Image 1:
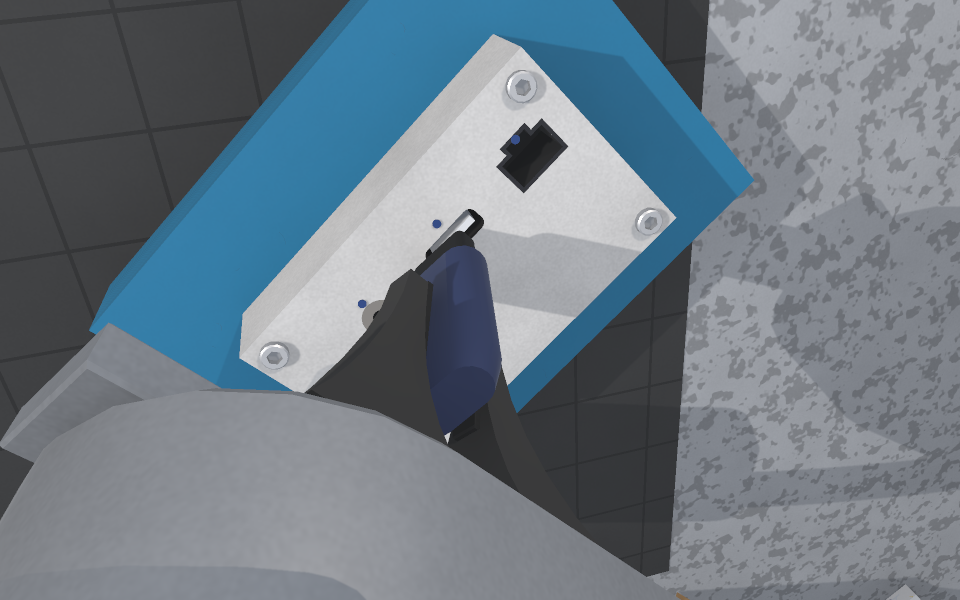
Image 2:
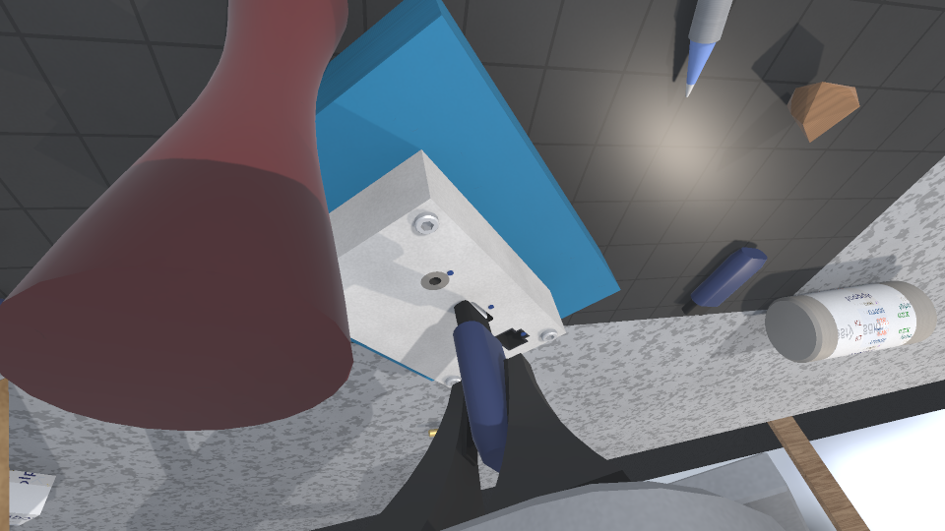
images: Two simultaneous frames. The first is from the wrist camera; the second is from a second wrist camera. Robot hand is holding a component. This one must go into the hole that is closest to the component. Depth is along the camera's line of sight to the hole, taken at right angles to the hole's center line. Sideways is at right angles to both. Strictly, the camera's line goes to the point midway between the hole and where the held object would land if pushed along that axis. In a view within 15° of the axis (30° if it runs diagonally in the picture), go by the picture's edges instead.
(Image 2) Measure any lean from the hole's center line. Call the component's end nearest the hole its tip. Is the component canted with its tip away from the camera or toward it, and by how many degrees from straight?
Tip away from the camera, 11°

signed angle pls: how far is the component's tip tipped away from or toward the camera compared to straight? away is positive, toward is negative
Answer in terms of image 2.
+11°

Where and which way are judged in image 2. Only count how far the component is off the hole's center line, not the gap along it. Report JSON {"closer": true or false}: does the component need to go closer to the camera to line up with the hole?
{"closer": false}

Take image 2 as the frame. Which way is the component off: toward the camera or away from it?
Toward the camera, 4.0 mm.

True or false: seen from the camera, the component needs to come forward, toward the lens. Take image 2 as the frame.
False

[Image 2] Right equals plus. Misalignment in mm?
-2.0 mm

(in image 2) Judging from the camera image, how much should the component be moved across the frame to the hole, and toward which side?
2.0 mm toward the right
